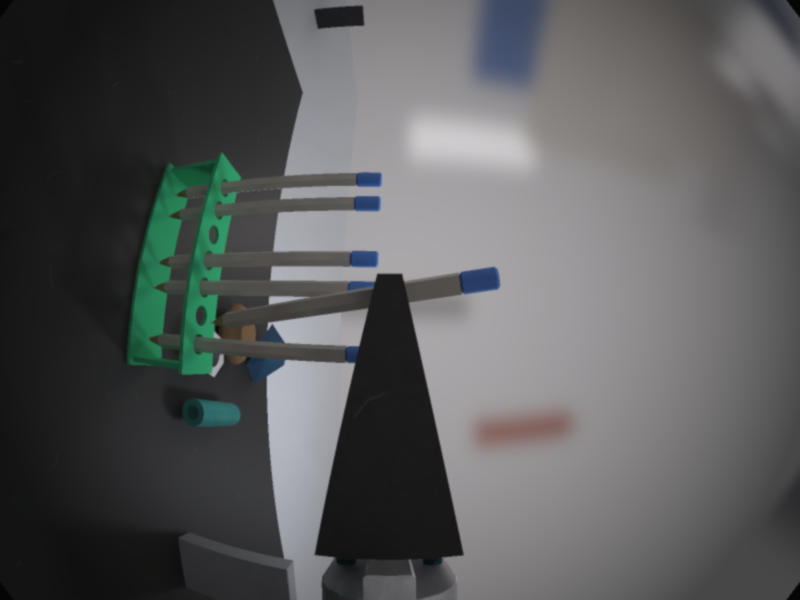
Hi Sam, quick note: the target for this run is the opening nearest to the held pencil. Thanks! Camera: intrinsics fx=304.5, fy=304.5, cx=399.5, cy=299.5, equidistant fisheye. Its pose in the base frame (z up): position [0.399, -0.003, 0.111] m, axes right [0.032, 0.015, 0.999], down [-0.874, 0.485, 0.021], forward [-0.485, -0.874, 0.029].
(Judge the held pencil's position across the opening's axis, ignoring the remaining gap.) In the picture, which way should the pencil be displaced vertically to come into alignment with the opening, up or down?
Up

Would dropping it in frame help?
No

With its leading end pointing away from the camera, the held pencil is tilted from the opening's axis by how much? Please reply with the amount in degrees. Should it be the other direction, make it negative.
17

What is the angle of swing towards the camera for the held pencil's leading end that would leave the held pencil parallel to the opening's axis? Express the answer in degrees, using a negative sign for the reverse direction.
17

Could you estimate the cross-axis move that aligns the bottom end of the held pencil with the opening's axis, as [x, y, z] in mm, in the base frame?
[1.4, -4.6, 0.0]

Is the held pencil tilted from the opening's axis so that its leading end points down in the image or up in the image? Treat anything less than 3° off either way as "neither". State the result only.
Down

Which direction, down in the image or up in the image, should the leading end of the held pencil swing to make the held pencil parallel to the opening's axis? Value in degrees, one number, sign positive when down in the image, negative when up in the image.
-8

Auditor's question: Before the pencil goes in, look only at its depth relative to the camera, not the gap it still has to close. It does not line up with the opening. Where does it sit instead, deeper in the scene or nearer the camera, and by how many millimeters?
Nearer the camera, 3.0 mm

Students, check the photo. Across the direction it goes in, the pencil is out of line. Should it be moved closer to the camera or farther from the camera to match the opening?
Farther

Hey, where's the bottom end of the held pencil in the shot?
(211,323)

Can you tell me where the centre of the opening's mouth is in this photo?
(201,315)

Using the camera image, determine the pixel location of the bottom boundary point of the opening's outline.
(201,326)

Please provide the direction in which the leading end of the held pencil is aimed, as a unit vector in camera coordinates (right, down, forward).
[-0.96, 0.14, 0.25]

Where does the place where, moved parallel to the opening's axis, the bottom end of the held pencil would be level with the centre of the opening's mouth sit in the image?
(198,322)

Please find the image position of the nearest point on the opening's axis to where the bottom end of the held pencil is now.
(214,316)

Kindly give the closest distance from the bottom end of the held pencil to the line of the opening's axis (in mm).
4.8
